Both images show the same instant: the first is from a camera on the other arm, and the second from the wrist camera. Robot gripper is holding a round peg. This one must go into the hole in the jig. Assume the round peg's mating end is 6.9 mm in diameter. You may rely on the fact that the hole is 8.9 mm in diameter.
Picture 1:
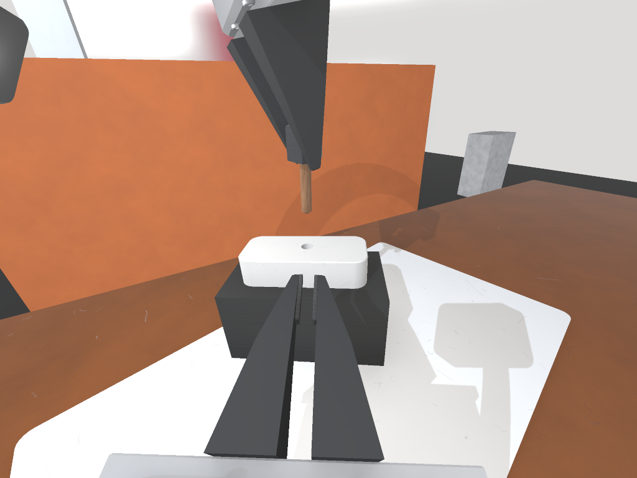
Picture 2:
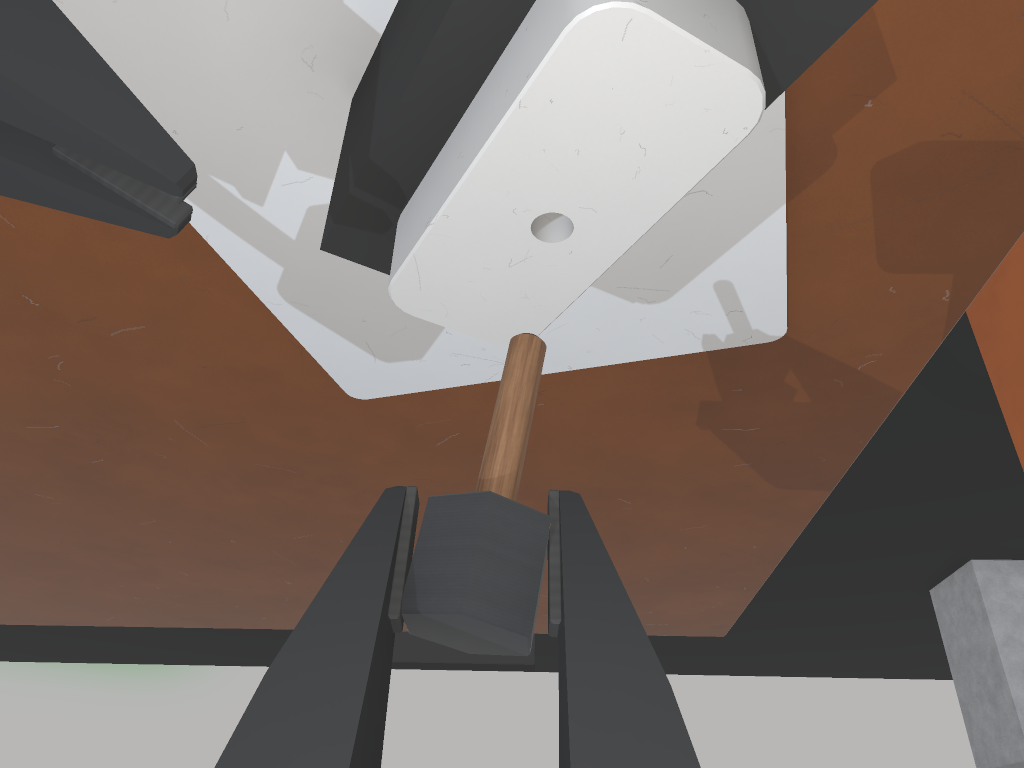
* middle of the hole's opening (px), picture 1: (307, 246)
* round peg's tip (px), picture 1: (306, 211)
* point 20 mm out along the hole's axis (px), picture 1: (305, 221)
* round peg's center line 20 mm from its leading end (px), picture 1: (305, 183)
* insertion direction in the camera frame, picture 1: [0.05, 0.89, 0.45]
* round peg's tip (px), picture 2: (529, 340)
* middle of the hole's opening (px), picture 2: (552, 228)
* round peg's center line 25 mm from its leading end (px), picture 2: (503, 458)
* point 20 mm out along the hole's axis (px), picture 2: (552, 305)
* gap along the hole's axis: 0.029 m
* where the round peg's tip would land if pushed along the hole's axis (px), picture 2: (531, 227)
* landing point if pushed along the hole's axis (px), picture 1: (309, 248)
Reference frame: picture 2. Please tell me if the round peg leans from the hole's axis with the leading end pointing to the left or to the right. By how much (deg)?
9° right
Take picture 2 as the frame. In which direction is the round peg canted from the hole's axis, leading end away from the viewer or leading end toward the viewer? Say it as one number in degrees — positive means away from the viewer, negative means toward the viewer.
+1
